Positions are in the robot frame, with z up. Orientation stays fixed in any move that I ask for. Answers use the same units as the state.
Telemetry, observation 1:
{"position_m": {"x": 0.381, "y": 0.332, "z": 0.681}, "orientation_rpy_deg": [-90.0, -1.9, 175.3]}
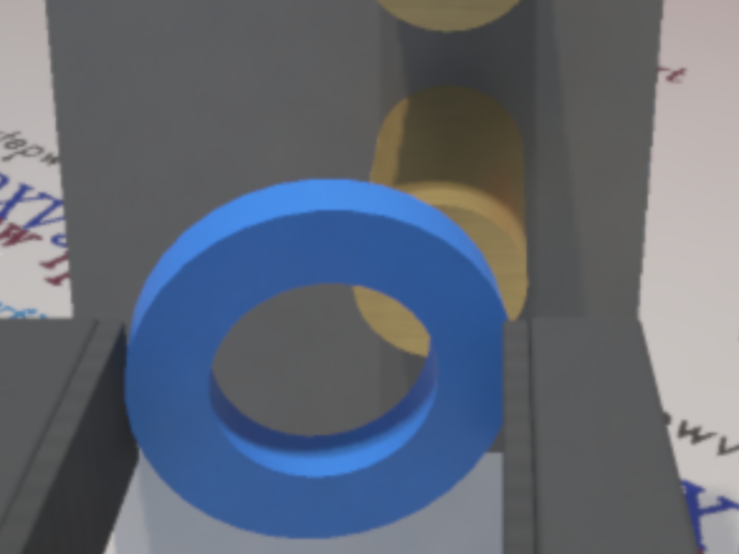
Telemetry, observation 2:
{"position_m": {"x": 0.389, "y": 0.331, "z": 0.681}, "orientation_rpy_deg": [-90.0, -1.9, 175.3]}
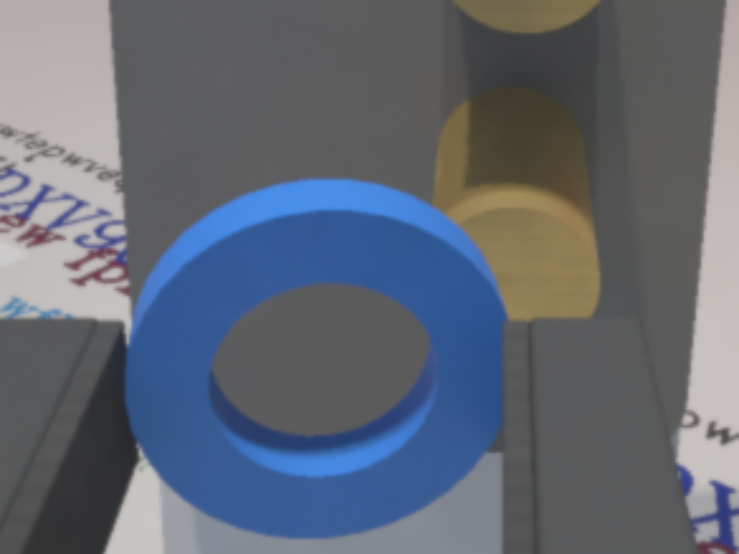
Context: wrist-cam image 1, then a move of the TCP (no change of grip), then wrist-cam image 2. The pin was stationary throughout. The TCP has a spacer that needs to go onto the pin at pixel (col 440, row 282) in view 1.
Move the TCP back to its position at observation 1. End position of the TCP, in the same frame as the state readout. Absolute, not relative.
{"x": 0.381, "y": 0.332, "z": 0.681}
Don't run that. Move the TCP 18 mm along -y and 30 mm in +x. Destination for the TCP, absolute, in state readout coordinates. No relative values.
{"x": 0.419, "y": 0.313, "z": 0.681}
